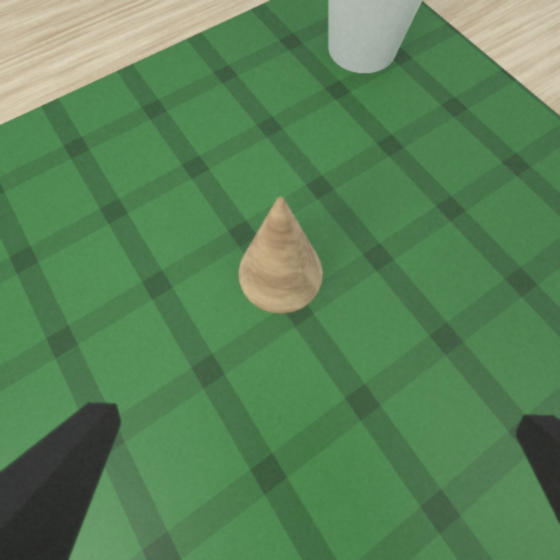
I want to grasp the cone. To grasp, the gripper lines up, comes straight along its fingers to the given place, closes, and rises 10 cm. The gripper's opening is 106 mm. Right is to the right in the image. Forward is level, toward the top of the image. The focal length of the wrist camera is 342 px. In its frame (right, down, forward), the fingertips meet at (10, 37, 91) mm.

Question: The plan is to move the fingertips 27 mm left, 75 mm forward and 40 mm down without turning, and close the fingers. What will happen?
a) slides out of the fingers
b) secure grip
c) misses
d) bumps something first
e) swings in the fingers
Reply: b

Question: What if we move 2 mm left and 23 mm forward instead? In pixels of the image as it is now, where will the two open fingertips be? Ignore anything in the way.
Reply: (122, 328) and (493, 337)

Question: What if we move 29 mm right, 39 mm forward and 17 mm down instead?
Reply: (241, 291) and (545, 298)
